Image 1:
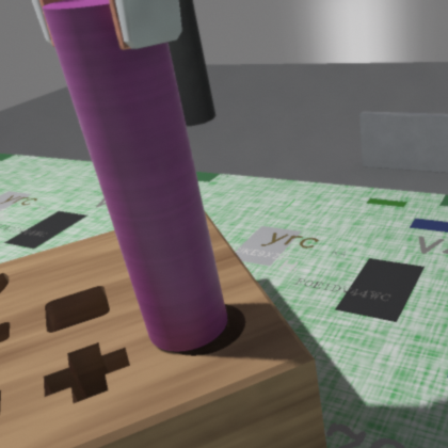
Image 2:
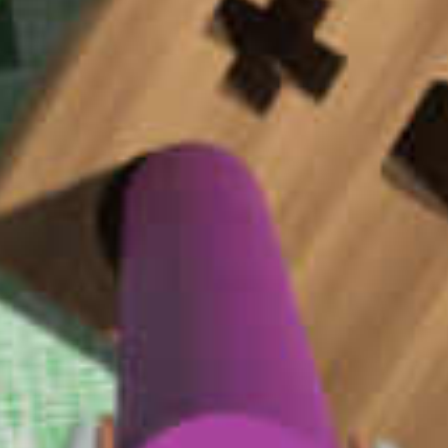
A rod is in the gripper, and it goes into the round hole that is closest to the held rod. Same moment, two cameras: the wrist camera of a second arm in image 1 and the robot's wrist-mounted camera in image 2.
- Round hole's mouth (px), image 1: (205,327)
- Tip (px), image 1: (188,324)
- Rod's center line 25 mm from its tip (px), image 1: (171,262)
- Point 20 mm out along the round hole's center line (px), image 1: (192,279)
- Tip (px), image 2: (195,213)
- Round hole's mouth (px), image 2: (168,223)
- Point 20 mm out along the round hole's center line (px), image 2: (173,263)
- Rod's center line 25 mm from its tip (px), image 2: (201,264)
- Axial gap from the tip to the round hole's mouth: 1.6 mm
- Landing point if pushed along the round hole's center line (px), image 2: (195,210)
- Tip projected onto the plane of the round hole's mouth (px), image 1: (189,327)
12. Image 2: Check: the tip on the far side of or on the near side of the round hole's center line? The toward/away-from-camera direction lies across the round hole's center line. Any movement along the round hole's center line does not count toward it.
Near side
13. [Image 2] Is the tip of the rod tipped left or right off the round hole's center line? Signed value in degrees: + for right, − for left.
1
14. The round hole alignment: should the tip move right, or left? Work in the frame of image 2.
Left
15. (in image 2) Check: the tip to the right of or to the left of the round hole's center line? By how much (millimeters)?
5.4 mm right
